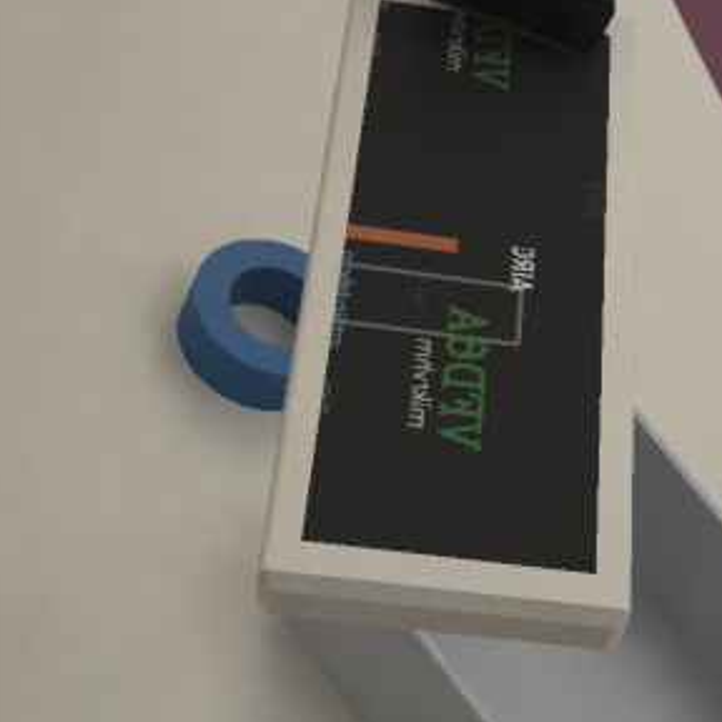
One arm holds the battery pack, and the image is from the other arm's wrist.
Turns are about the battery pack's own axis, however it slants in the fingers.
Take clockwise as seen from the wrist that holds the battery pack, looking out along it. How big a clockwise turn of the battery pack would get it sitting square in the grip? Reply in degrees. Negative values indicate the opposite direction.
-16.2
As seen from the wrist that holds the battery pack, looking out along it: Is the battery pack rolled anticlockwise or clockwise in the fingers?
clockwise
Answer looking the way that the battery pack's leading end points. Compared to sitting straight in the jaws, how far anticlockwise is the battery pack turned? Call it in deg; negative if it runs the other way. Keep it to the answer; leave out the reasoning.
-16.2
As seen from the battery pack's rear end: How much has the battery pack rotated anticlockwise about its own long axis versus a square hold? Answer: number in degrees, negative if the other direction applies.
-16.2
